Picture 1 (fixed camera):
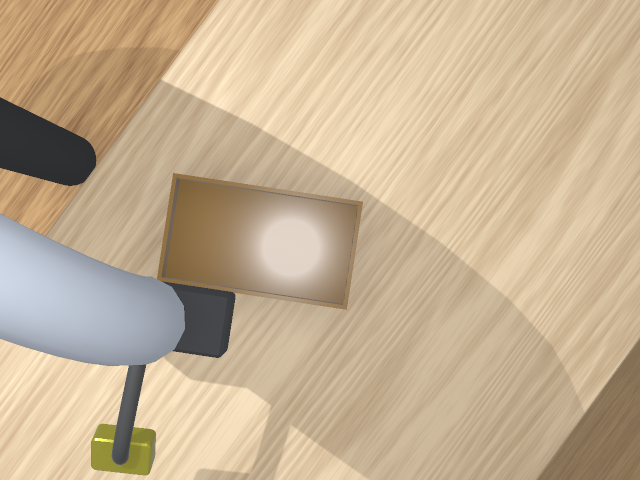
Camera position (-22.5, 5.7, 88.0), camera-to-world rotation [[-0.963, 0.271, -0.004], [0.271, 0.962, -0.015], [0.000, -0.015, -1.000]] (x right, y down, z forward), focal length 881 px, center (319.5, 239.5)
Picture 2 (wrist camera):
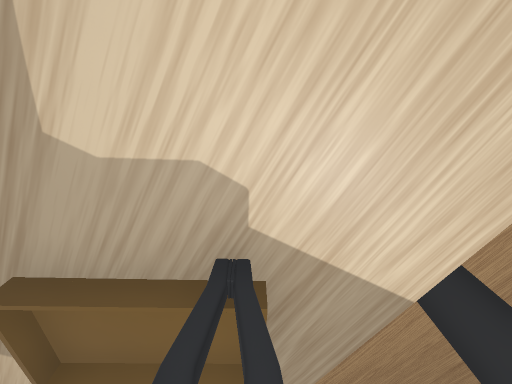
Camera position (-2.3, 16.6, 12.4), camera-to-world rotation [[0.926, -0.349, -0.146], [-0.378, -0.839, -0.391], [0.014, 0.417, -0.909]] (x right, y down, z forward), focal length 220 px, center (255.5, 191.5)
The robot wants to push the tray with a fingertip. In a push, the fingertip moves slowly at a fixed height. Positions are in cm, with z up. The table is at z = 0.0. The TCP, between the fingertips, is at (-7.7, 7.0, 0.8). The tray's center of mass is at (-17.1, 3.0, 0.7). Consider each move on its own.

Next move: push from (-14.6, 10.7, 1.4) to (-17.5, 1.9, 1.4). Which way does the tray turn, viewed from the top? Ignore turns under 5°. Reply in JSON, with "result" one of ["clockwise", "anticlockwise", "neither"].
{"result": "neither"}

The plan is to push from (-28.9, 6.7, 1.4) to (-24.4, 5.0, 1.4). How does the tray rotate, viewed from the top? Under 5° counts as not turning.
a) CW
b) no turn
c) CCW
b

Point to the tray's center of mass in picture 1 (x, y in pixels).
(261, 241)

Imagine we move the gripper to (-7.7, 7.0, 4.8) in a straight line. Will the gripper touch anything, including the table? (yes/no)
no

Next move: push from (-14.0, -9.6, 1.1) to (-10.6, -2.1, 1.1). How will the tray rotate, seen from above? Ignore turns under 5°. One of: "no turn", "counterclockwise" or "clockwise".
counterclockwise

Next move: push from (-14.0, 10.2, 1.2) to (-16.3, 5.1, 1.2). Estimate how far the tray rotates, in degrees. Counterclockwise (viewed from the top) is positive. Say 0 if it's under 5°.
0

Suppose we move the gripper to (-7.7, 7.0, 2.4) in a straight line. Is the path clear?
Yes

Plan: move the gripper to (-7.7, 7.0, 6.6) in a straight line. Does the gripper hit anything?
No

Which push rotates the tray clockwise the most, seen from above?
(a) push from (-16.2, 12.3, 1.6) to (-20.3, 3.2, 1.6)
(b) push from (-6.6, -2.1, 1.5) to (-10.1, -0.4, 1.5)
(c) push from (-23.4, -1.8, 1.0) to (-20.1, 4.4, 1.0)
(c)

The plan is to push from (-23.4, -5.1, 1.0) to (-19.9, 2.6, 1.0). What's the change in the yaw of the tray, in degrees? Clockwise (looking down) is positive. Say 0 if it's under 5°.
11

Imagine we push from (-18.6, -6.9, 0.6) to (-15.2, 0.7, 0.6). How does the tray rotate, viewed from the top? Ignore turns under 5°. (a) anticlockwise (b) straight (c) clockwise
a

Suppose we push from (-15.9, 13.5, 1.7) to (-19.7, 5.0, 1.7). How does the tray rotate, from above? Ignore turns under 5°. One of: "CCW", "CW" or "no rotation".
CCW

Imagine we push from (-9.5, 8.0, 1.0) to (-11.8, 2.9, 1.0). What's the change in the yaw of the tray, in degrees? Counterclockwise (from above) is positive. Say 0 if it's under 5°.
-16

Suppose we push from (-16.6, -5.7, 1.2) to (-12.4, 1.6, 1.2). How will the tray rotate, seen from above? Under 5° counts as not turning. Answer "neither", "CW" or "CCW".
CCW

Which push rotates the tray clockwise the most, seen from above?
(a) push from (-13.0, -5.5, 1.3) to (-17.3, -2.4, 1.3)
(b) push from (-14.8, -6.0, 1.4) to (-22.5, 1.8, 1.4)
(b)
